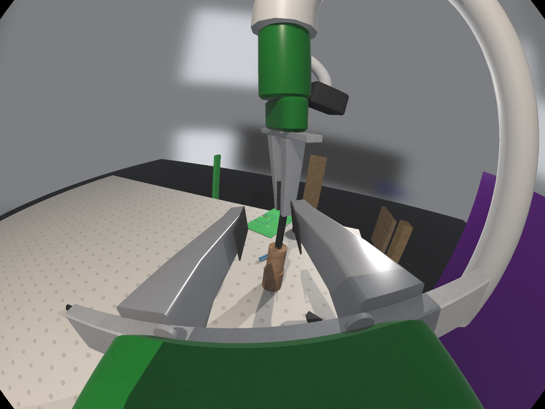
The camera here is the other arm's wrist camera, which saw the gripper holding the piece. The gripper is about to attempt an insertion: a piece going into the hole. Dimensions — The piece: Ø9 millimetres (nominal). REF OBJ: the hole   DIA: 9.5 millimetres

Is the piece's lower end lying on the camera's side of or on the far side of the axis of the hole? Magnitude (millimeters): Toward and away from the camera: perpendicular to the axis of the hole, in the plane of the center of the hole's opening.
Unclear from this view: somewhere between 7.0 mm to the camera's side and 3.0 mm to the far side. I'd look again from closer, or from another side.
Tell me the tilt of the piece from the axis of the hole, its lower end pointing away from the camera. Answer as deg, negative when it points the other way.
0
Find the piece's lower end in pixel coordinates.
(278, 245)
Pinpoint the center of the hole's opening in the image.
(278, 247)
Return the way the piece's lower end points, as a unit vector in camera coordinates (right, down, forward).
[-0.13, 0.92, 0.36]
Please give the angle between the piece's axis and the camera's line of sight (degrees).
58
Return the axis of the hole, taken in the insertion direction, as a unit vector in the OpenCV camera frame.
[-0.13, 0.92, 0.36]
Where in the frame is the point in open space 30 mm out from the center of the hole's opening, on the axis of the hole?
(281, 225)
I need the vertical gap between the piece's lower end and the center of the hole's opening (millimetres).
2.0
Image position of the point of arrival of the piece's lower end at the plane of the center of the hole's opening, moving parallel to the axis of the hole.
(278, 246)
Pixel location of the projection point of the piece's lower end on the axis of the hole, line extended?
(278, 245)
